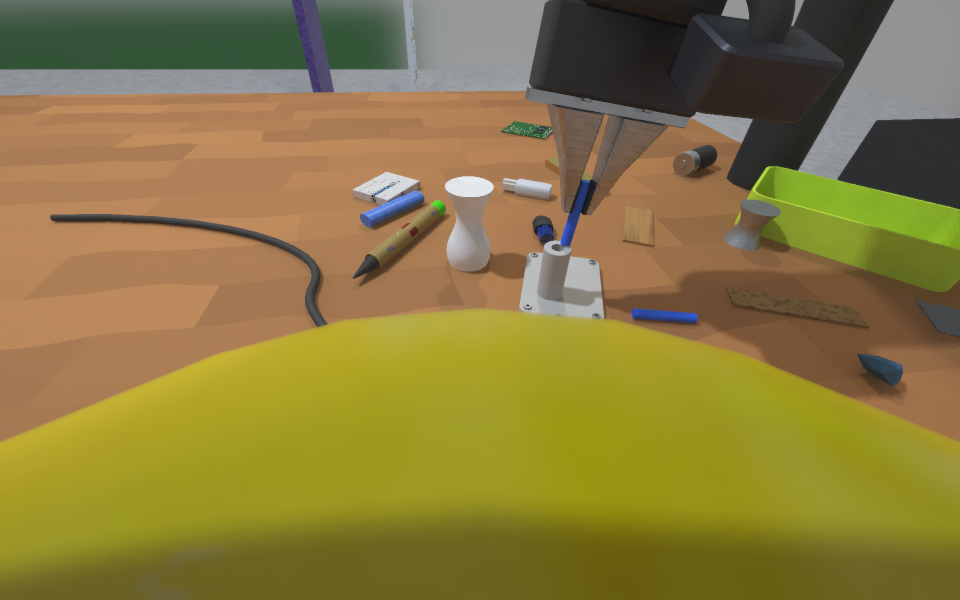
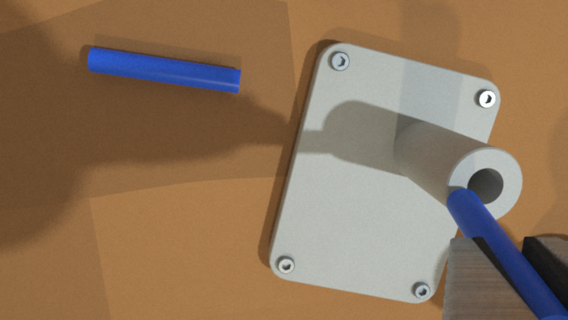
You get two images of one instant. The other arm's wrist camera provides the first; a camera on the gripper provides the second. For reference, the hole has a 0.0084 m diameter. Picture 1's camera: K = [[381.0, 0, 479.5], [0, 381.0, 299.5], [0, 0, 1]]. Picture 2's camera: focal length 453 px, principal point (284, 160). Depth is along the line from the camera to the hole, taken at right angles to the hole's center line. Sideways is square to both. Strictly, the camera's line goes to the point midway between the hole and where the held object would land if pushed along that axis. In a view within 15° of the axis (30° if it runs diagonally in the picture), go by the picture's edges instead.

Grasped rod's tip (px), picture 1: (565, 243)
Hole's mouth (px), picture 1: (557, 247)
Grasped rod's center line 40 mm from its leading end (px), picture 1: (584, 182)
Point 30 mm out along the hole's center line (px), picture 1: (566, 204)
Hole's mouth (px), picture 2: (485, 186)
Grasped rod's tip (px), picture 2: (461, 202)
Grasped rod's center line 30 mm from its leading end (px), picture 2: (519, 286)
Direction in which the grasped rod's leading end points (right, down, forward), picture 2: [0.06, -0.35, 0.93]
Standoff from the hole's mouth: 0.8 mm
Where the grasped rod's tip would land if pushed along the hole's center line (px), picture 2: (460, 201)
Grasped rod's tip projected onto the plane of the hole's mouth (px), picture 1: (565, 244)

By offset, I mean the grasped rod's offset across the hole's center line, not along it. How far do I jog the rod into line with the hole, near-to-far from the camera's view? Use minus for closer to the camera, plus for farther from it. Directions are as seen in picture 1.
-4.9 mm

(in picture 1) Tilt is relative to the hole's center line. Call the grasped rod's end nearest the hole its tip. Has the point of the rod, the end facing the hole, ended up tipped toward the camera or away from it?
Toward the camera

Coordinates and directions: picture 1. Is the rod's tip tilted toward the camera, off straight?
Yes.

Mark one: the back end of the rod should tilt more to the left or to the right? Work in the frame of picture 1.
left

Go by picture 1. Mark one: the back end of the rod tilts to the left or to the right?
right

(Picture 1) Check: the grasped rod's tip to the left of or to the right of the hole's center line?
Right

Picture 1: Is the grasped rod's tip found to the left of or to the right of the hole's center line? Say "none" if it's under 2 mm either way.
Right
